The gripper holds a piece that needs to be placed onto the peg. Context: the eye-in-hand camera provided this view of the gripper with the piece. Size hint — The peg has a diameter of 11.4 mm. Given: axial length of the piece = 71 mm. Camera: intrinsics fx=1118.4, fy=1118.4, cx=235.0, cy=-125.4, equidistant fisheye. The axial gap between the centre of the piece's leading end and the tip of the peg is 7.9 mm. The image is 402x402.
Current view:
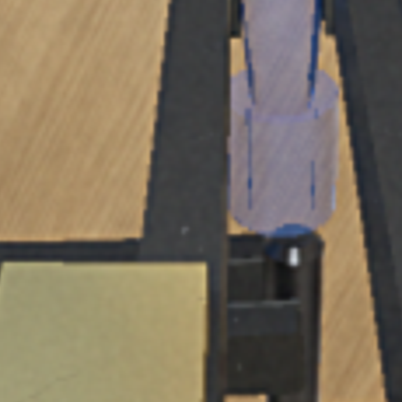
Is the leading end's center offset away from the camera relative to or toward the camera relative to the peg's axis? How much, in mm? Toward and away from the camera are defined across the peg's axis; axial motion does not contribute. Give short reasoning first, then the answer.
Leading end at (281, 203), peg at (294, 235)
Gap along the axis ≈ 7.9 mm
Pushed straight on, it lands at (281, 236)
Its miss has a component of 0.3 px toward the camera
Scale that way ≈ 3.45 px/mm
Offset = 0.3 / 3.45 = 0.1 mm
=> 0.1 mm toward

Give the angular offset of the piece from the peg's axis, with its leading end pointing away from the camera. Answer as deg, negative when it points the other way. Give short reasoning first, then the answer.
If it were straight, the piece would be seen about 51° from end-on
It's seen about 51° from end-on
Its rear end leans 51 - 51 = 0°
=> 0
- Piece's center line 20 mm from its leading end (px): (281, 112)
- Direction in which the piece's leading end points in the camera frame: [0.03, 0.93, 0.37]
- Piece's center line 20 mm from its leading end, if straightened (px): (281, 112)
